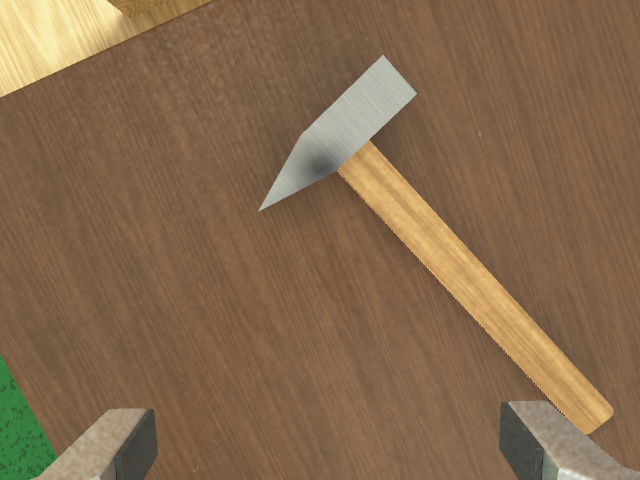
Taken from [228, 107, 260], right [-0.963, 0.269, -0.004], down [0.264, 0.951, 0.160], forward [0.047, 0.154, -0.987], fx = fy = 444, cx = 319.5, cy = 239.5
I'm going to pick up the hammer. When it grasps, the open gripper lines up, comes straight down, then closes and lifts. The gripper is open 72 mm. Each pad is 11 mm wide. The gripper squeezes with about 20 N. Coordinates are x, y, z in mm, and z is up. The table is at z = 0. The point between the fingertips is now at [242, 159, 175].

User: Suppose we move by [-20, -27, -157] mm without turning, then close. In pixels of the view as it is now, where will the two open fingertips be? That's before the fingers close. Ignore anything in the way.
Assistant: [279, 210] and [410, 207]

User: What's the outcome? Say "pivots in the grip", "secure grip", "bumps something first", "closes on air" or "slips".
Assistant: bumps something first

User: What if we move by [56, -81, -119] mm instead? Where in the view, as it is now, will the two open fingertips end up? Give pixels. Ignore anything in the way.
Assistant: [78, 149] and [236, 146]

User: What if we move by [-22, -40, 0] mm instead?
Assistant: [196, 224] and [567, 215]

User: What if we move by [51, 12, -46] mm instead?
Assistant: [70, 418] and [293, 414]

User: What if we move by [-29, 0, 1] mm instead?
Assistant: [288, 397] and [639, 391]
